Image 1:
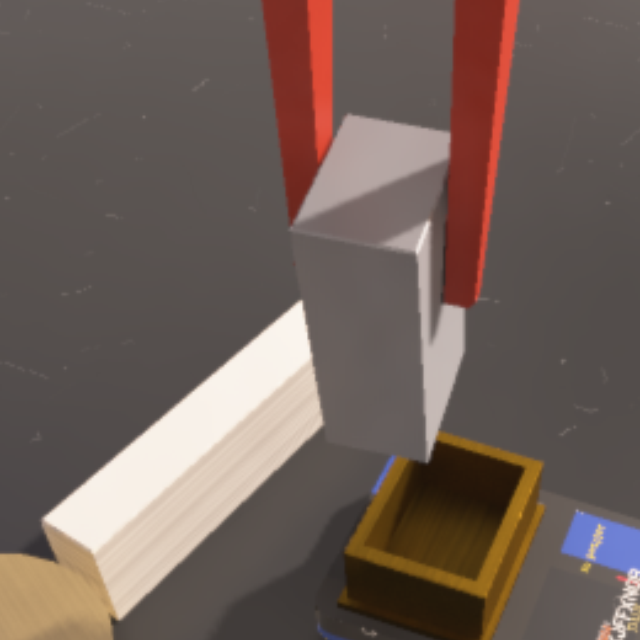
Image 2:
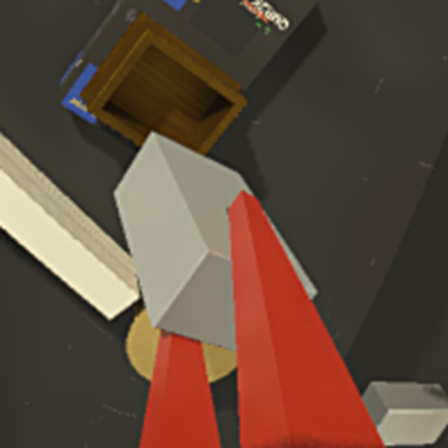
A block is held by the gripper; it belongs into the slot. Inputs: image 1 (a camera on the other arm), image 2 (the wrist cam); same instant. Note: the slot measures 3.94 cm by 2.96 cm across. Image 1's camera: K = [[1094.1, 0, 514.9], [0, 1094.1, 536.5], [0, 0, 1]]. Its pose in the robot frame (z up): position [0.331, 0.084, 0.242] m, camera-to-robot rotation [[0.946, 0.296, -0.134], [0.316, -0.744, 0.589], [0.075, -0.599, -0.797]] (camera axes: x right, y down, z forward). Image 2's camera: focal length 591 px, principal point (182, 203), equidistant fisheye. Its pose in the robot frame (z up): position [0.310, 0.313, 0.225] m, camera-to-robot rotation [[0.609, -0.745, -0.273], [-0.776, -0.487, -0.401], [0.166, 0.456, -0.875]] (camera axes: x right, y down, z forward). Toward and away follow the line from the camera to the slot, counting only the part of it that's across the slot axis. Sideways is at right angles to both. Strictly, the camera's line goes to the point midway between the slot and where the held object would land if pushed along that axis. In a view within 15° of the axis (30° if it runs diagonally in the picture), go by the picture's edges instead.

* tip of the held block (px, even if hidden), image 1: (397, 397)
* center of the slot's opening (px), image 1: (447, 504)
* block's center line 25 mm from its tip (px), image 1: (391, 319)
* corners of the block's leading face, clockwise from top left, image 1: (370, 337), (461, 355), (426, 461), (329, 442)
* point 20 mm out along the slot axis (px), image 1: (449, 453)
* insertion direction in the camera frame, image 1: [-0.08, 0.60, 0.80]
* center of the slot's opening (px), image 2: (169, 106)
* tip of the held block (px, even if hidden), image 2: (177, 182)
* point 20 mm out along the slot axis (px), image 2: (177, 124)
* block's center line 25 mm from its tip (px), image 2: (197, 225)
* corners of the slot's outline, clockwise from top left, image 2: (150, 42), (235, 104), (186, 165), (100, 109)
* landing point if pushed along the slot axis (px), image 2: (160, 137)
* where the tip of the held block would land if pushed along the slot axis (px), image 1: (398, 505)
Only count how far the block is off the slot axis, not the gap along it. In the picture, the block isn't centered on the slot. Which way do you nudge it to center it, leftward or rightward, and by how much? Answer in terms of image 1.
Rightward, 12.4 mm
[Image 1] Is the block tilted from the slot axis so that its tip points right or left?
right
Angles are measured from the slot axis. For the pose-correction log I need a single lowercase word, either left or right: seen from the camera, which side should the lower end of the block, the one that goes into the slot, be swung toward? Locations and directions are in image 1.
left
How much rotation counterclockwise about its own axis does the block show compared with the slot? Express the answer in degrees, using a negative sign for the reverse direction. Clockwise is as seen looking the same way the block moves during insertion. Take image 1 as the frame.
6.3
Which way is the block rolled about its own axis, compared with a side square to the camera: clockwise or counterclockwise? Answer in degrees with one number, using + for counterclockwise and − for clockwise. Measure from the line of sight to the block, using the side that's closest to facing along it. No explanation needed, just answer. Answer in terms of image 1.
-19.4
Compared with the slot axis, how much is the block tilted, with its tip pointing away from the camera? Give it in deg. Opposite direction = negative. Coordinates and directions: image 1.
4.8
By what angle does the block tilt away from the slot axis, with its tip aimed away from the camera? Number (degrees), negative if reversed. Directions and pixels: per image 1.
4.8
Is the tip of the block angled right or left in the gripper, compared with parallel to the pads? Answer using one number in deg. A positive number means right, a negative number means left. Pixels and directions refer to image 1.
0.0
